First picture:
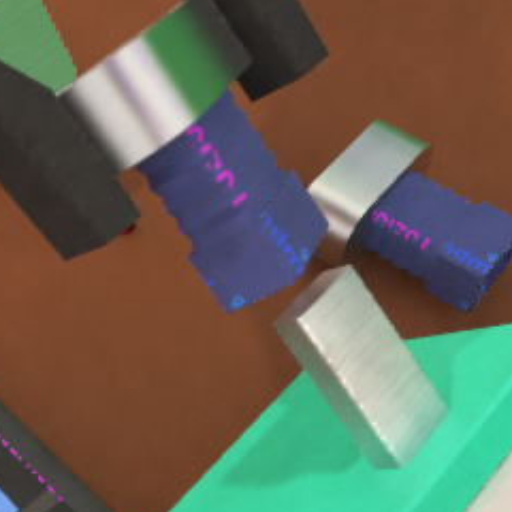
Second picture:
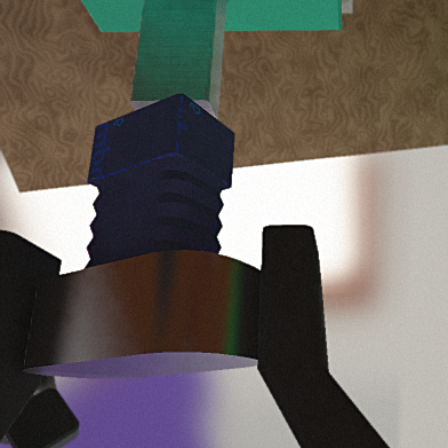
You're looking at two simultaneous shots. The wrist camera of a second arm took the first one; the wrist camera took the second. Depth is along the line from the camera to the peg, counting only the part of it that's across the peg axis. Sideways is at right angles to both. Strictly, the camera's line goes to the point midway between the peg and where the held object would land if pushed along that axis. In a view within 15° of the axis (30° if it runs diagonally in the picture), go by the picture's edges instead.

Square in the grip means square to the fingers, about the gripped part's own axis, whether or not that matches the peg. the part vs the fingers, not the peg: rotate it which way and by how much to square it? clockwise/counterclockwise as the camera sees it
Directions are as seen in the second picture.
clockwise, 26.2°
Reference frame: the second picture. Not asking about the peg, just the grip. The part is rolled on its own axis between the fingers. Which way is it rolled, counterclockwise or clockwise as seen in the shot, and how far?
Counterclockwise, 26.2°
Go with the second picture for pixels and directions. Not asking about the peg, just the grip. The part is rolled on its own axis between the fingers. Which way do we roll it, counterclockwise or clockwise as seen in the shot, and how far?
Clockwise, 26.2°
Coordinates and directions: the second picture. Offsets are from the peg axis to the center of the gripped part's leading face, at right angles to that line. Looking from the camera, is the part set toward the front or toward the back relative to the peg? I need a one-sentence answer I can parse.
It is set toward the front.
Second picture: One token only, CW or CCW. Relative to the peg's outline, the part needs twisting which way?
CW
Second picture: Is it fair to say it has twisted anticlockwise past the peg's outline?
Yes
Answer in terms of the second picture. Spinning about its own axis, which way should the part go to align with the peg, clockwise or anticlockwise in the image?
It should go clockwise.
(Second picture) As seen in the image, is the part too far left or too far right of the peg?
Too far left
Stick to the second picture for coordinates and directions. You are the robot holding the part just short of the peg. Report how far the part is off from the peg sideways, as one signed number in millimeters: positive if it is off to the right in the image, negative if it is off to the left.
-1 mm
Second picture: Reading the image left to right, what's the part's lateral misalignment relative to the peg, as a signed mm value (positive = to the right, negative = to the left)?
-1 mm
